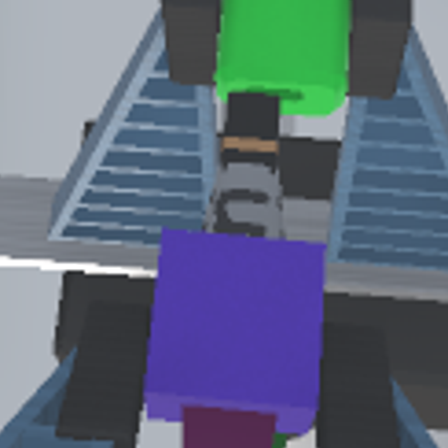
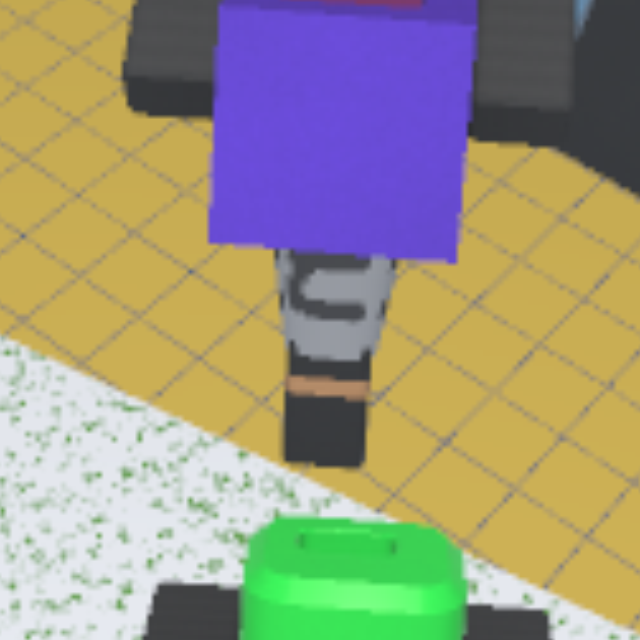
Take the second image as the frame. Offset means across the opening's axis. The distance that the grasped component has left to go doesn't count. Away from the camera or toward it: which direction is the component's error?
Away from the camera.
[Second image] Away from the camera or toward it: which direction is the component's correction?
Toward the camera.
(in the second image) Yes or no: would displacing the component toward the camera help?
Yes
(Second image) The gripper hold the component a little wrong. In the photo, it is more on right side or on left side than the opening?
Left side
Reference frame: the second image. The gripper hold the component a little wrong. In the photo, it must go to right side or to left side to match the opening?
Right side
